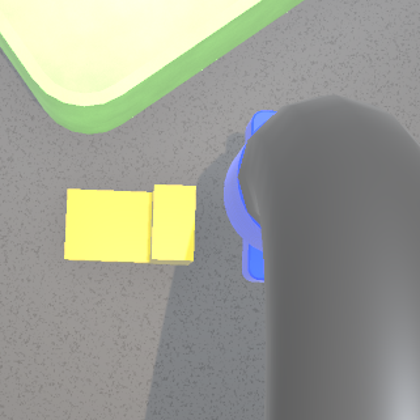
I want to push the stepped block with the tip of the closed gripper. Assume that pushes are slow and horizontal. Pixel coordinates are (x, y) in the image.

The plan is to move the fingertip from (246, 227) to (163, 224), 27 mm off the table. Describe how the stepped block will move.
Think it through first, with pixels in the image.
In the image, it goes mostly left.
The center of mass is at (148, 226).
The push's line passes through the center of mass.
Pushing left, through the center of mass, slides it with almost no turn.
Answer: It slides along with almost no turn.
